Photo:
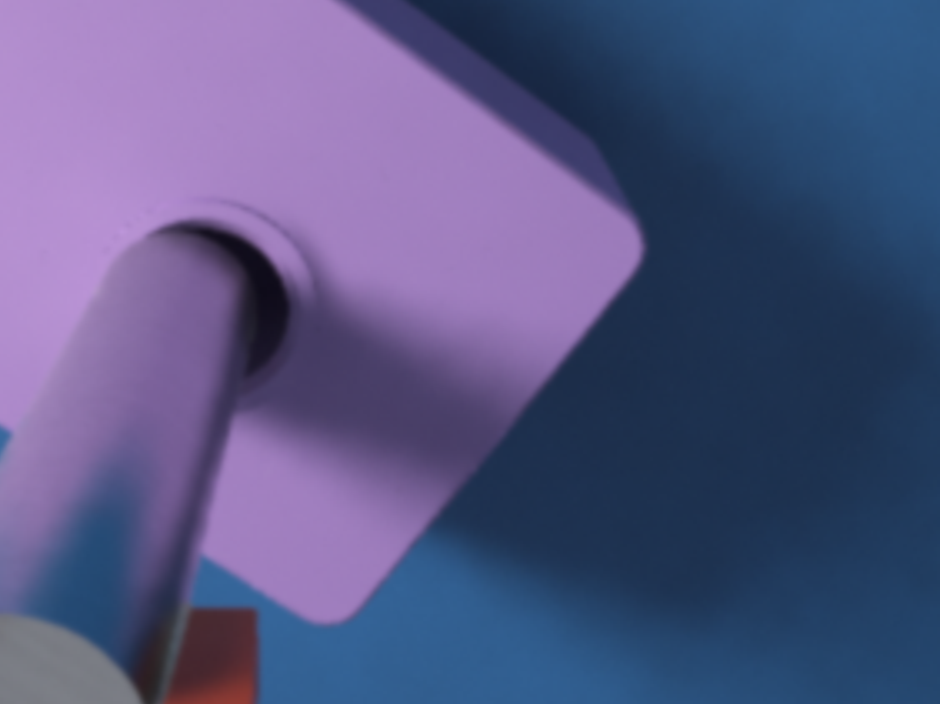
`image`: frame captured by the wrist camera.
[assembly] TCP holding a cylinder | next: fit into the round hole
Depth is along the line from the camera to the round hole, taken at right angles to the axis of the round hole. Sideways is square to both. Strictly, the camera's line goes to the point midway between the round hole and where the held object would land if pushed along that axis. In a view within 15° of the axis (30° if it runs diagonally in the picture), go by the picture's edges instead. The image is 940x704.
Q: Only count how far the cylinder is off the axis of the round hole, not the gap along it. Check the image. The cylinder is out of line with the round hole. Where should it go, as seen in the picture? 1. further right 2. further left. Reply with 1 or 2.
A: 1
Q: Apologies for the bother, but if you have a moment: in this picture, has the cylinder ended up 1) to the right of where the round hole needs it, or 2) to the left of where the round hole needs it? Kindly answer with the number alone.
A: 2
